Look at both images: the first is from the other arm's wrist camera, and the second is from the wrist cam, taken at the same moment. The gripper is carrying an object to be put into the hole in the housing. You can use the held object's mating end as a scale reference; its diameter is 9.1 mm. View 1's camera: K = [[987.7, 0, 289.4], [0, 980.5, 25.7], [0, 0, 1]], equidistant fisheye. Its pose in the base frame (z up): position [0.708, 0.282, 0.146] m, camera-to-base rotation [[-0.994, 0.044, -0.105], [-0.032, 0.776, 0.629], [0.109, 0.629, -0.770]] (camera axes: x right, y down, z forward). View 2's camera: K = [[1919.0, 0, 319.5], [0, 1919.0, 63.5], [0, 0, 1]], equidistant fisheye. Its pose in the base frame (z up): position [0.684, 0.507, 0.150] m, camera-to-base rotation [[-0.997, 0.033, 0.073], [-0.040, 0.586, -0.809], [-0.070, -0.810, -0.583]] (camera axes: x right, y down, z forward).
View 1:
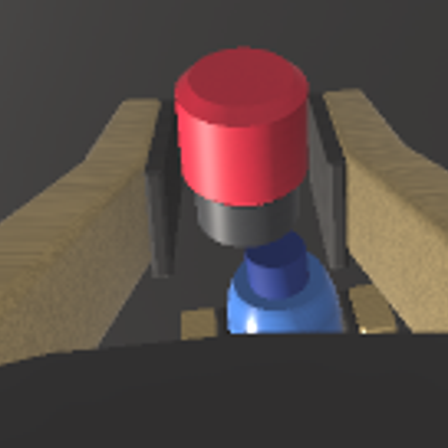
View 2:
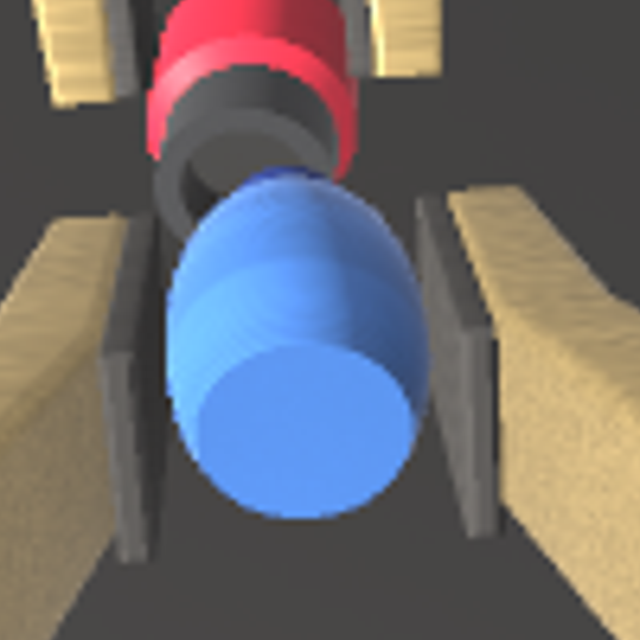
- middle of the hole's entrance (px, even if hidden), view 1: (247, 212)
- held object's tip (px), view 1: (274, 247)
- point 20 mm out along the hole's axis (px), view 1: (252, 305)
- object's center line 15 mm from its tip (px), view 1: (284, 316)
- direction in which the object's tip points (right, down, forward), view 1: [-0.09, -0.86, -0.50]
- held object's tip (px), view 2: (288, 215)
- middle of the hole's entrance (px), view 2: (245, 188)
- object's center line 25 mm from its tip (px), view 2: (302, 411)
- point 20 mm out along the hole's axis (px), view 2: (229, 336)
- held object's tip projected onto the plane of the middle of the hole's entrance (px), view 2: (290, 172)
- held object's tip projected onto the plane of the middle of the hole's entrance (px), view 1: (274, 216)
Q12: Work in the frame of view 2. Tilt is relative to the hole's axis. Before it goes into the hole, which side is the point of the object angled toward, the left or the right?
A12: It's angled toward the left.
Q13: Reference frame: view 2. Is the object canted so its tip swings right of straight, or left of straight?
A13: Left
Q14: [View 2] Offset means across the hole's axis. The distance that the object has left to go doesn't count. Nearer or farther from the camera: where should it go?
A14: farther
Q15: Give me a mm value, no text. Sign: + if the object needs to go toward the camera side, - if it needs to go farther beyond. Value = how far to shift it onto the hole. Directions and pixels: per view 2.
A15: -2
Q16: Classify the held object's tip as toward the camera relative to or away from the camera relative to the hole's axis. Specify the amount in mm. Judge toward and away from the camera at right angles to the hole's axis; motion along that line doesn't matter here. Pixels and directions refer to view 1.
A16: toward, 1 mm
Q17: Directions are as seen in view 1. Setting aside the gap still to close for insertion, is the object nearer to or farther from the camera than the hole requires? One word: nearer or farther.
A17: nearer
